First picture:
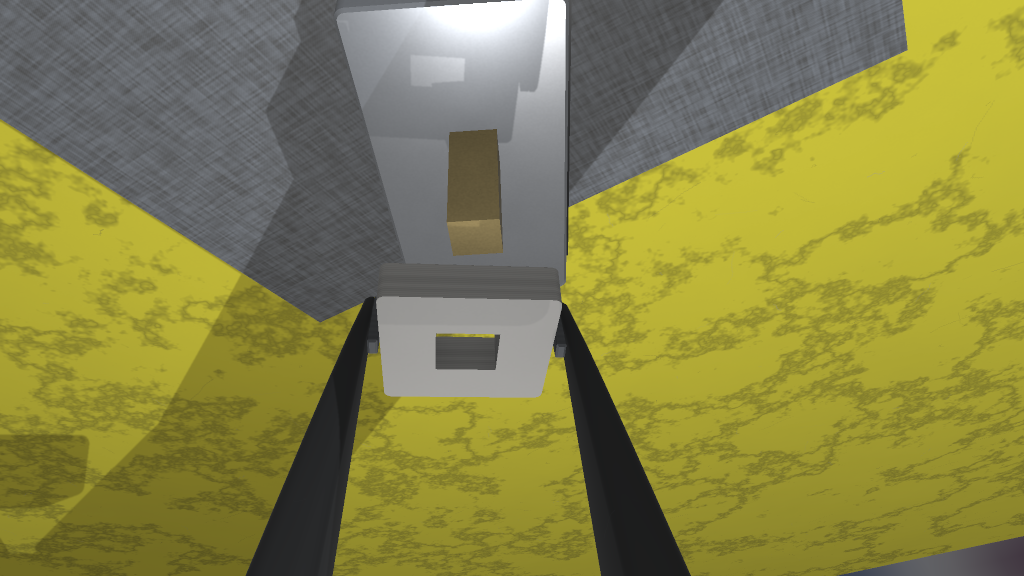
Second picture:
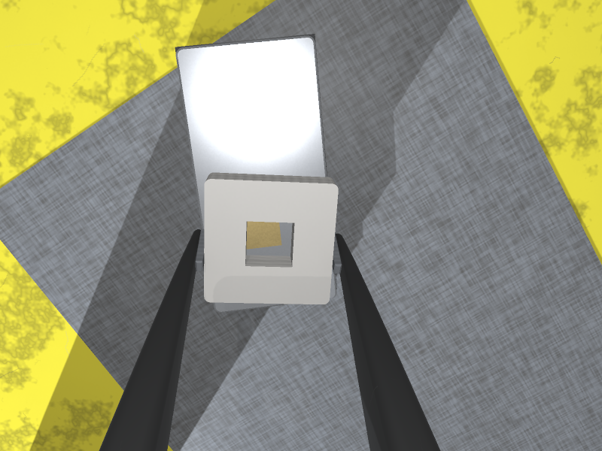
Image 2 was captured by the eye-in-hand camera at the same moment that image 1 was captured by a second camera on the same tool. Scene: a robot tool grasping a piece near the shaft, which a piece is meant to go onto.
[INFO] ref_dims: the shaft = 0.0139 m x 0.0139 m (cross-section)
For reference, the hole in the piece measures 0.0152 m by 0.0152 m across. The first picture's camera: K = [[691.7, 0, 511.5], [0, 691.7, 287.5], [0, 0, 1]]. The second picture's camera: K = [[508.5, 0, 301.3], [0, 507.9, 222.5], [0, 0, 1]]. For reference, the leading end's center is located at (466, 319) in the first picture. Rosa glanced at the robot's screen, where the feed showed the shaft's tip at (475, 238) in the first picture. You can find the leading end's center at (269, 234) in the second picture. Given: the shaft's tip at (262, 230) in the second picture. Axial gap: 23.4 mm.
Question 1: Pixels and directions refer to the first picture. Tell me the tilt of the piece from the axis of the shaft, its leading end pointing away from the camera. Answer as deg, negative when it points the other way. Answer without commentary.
3
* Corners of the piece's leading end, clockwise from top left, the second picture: (207, 172), (334, 177), (325, 291), (207, 289)
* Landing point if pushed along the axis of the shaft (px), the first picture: (467, 248)
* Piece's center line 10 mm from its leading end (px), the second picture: (269, 244)
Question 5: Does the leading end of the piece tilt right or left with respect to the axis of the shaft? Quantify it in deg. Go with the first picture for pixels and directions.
1° left
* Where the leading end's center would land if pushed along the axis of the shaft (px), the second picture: (267, 218)
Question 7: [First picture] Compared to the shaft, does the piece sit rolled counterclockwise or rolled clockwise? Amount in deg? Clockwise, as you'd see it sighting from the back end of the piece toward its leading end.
9° clockwise
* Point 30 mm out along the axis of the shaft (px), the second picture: (262, 253)
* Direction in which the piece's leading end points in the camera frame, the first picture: [-0.05, -0.76, 0.64]
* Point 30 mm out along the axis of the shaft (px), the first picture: (476, 331)
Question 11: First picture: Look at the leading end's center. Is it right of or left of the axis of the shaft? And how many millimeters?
2.3 mm left
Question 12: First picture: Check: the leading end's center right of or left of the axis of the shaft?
Left
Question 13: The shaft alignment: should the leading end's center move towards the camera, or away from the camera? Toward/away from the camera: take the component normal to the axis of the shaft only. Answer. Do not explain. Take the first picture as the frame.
Towards
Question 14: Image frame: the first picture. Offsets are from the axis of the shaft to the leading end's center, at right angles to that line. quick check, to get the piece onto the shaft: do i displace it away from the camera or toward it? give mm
toward the camera, 4.5 mm
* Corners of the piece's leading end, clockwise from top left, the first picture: (379, 261), (559, 266), (537, 366), (387, 364)
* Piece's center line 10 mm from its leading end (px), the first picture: (466, 351)
